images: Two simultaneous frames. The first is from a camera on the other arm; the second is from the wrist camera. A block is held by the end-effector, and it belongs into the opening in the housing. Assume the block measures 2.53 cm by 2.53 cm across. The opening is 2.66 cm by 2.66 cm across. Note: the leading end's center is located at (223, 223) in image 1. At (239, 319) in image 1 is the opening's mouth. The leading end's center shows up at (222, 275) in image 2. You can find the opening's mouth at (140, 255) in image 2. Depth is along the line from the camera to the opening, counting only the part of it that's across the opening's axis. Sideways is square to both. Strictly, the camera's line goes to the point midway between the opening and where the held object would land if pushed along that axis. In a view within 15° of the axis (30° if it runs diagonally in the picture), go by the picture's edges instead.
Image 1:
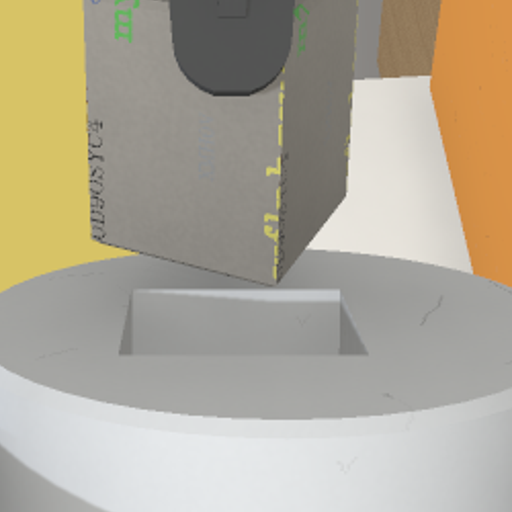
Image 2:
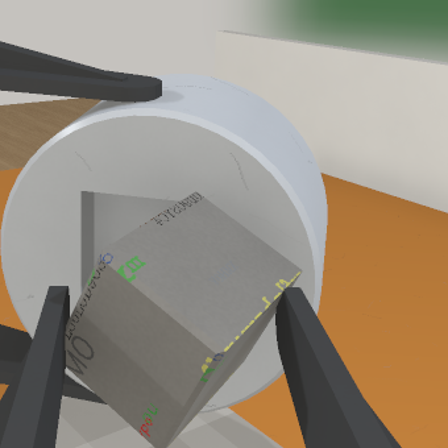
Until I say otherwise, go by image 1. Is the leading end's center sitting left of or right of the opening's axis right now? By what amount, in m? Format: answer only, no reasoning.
left, 0.0021 m
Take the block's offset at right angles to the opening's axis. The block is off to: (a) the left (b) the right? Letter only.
a
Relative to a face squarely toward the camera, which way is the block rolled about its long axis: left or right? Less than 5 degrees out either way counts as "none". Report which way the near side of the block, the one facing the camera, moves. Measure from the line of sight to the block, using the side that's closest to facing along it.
left
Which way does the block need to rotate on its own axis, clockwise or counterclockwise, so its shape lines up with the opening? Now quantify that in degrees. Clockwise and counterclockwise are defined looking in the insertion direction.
counterclockwise, 25 degrees
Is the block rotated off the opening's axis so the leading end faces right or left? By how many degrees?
left, 1 degree
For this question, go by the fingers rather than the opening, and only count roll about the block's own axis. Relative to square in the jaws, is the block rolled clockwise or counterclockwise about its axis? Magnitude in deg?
clockwise, 25 degrees
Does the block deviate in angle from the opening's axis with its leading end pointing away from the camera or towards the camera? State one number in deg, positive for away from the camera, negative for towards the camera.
17
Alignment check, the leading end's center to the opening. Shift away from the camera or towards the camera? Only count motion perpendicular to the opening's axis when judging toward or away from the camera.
towards
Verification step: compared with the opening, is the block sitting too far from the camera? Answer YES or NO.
YES
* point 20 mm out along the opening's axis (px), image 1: (240, 150)
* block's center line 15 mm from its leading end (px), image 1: (224, 119)
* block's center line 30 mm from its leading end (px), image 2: (142, 344)
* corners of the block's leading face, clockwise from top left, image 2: (200, 196), (298, 269), (244, 353), (154, 280)
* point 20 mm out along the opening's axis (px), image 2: (112, 298)
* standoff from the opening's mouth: 0.0075 m
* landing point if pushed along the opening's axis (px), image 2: (228, 259)
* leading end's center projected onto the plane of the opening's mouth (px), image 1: (222, 278)
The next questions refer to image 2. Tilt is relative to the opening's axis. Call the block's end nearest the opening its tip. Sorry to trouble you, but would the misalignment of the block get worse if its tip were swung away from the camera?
No
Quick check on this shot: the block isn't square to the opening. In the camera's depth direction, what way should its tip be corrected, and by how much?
Away from the camera, 7°
